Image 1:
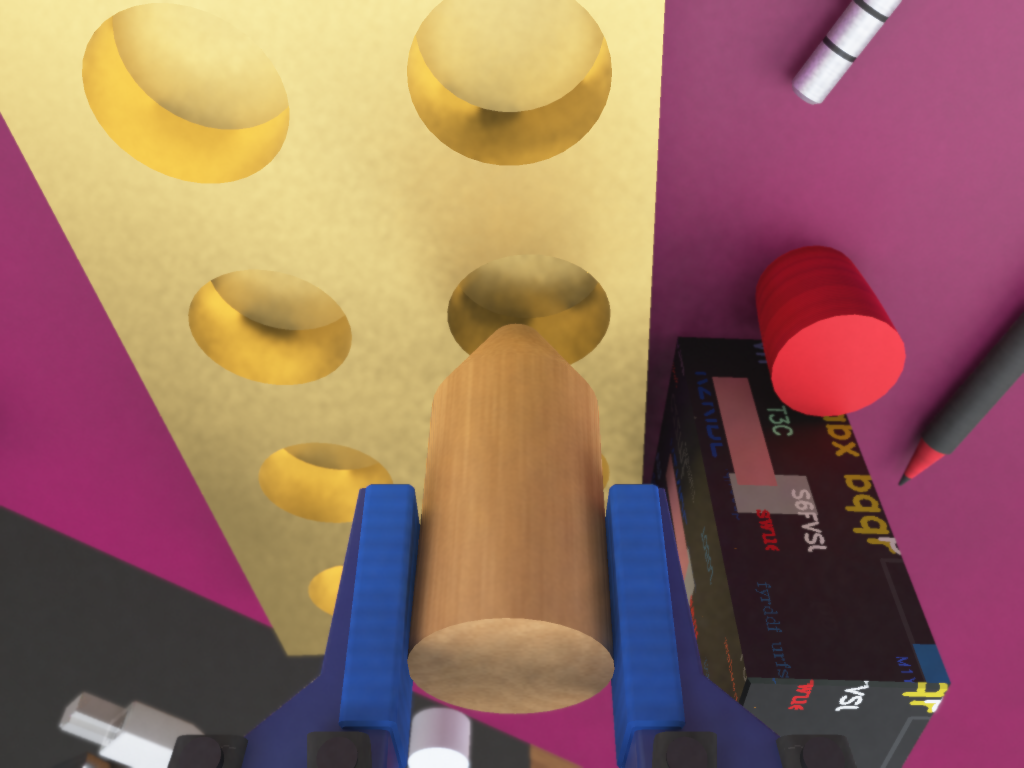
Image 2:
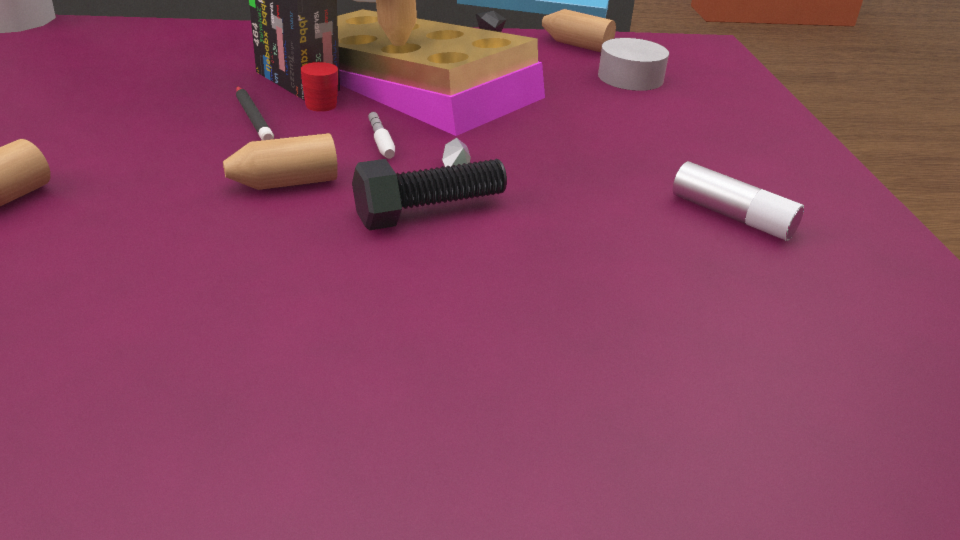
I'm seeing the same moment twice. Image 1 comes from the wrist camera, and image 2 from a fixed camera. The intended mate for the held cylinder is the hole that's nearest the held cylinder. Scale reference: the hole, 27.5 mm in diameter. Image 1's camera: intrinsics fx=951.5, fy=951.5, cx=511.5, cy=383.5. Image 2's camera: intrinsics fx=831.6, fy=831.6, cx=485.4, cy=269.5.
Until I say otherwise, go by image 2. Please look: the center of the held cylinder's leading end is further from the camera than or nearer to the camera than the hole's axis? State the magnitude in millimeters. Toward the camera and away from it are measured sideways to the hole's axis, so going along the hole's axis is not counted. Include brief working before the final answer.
Image 2: tip at (399, 44), hole at (401, 48)
Image 1: tip at (516, 342), hole at (528, 317)
Let g be the gap along the axis, d the offset away from image 2's camera, and s the offset to the right in image 2
s ≈ -1.1 mm
In image 2 it looks 2.7 mm out along the axis: 0.97 g + 0.24 d = 2.7
In image 1 it looks -2.2 mm across the axis (right is positive): -0.64 d - 0.76 s = -2.2
Solving: g = 1.6 mm, d = 4.7 mm
Answer: 4.7 mm further

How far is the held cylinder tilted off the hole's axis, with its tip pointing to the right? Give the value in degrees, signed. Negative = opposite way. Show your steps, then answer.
Tip at (399, 44)
20 mm back along its center line: (396, 14)
If it were straight, that would be at (396, 14)
The difference has a component of 0.4 px to the right
At about 1.47 px/mm, that's 0.4 / 1.47 = 0.3 mm
Its rear end leans asin(0.3 / 20) = 1° that way, so its tip points to the left
Answer: -1

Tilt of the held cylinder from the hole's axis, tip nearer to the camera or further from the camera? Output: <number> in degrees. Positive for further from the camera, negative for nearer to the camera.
0

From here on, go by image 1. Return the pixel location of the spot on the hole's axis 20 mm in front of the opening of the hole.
(530, 407)

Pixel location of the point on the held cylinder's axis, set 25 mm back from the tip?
(514, 457)

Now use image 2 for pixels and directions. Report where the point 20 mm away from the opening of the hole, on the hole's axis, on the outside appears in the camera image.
(398, 18)

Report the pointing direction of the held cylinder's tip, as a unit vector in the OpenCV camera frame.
[0.03, 0.87, 0.48]

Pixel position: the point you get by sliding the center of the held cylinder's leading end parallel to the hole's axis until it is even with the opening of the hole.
(399, 46)

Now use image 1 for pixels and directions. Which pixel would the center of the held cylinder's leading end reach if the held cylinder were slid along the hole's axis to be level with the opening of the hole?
(516, 335)

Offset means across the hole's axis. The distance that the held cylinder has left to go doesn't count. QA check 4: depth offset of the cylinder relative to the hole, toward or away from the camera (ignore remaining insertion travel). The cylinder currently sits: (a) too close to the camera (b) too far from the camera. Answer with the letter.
b

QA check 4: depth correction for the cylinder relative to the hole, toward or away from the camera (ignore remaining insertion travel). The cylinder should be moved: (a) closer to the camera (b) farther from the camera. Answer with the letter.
a
